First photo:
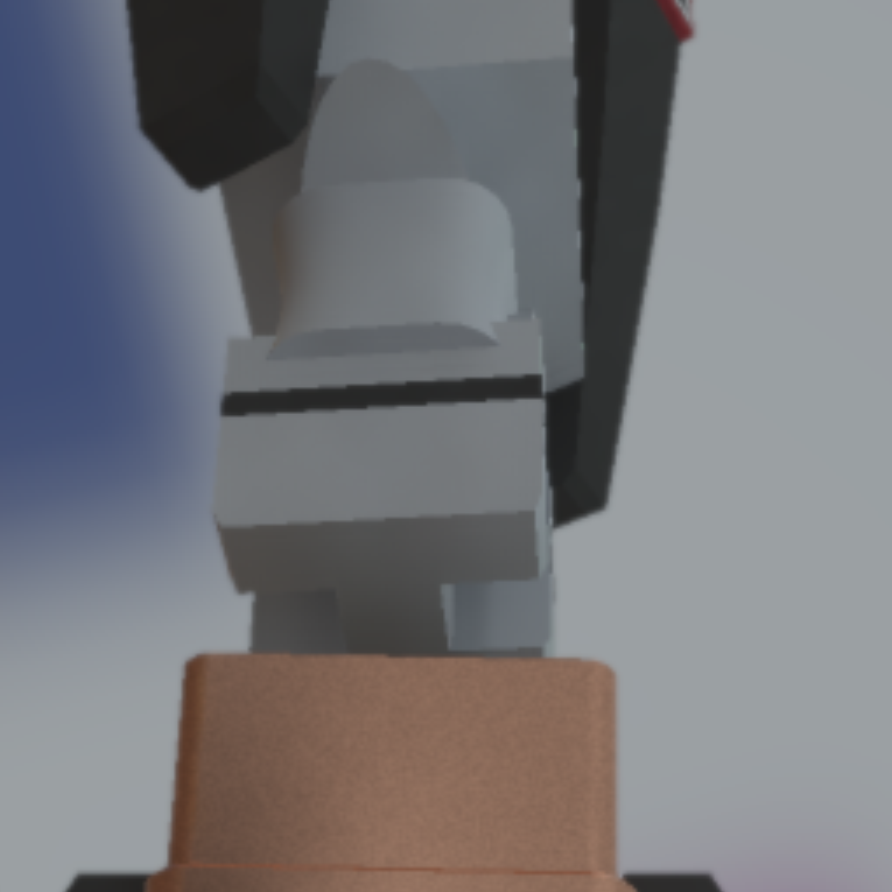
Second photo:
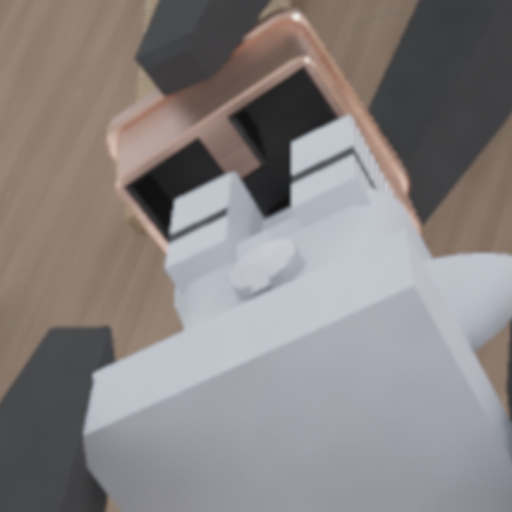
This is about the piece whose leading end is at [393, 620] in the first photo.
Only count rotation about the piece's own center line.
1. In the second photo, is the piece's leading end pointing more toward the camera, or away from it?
Away
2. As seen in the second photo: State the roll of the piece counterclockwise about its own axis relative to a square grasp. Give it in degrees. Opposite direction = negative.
26.4
